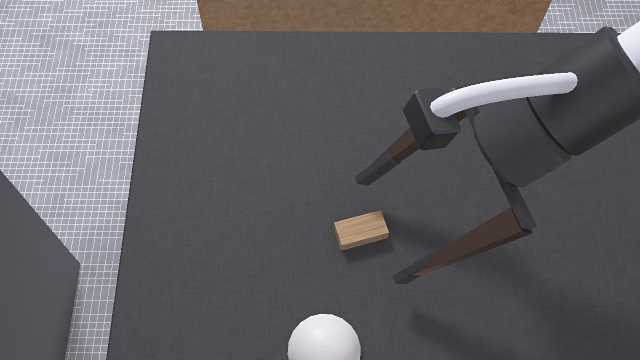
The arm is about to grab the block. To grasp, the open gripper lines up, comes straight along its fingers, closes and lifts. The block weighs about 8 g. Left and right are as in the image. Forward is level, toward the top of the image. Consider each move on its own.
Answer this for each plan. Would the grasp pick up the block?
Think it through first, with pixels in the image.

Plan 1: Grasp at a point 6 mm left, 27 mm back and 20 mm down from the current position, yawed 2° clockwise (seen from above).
Open fingertips: [357, 221] and [387, 314]
Their height above the table: 8 mm
Way in: a finger hits the block at [374, 213].
Answer: No

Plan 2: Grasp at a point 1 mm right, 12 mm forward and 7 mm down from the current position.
Open fingertips: [362, 176] and [396, 264]
Their height above the table: 21 mm
Way in: clear.
Between the pads: nothing. They close 5 mm short of it.
Answer: No

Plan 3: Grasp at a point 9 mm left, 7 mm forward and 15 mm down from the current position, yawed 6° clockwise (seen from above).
Open fingertips: [355, 184] and [379, 274]
Their height above the table: 13 mm
Way in: clear.
The fingers overlap it by 7 mm from their tips.
Width at the pads: 22 mm
Once gripped, the pads press on it head-on.
Weight: about 8 g
Center of mass: [360, 230]
The pads can hold that.
Answer: Yes

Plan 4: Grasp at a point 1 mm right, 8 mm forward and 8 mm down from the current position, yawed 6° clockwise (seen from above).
Open fingertips: [367, 180] and [391, 270]
Their height above the table: 20 mm
Way in: clear.
Between the pads: nothing. They close 3 mm to the side of it.
Answer: No
